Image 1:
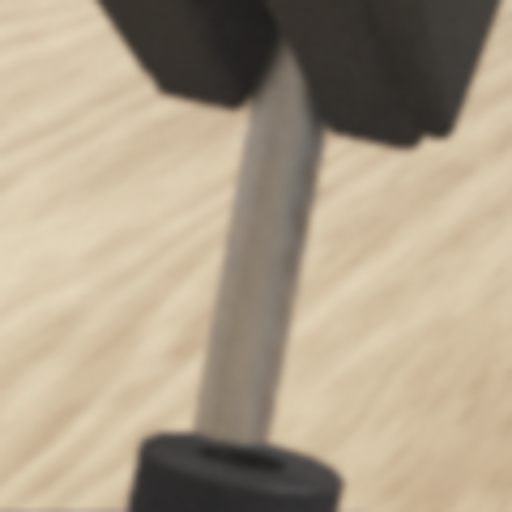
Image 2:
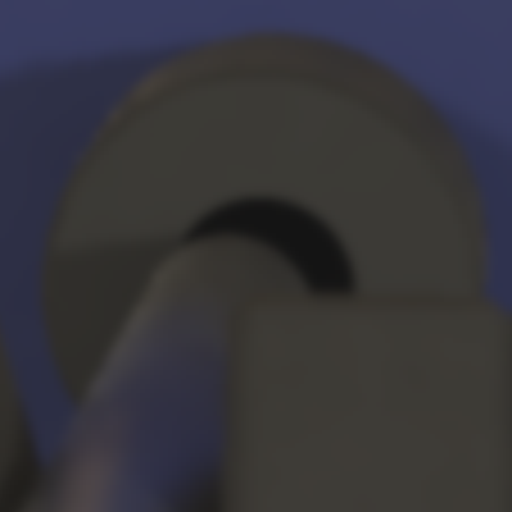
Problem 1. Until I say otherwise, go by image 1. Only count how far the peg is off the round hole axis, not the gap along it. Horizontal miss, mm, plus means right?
-1 mm
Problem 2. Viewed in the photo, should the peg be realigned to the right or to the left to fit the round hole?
Right
